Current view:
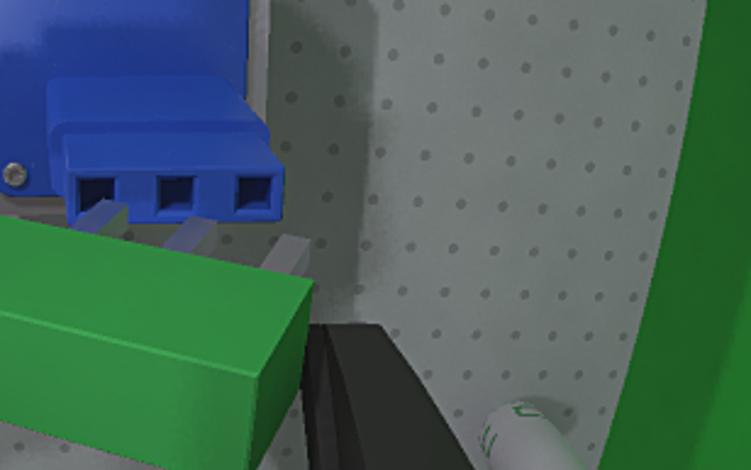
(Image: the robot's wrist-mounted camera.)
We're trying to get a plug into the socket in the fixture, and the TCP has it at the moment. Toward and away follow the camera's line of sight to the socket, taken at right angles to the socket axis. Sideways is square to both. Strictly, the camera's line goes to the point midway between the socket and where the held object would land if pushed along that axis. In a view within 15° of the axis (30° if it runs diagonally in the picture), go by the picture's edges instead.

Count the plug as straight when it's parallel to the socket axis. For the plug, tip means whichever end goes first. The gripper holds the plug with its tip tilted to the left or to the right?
The tip is tilted to the right.
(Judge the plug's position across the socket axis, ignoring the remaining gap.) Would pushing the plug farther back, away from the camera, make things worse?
No
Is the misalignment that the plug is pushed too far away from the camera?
No
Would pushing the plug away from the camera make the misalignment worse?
No
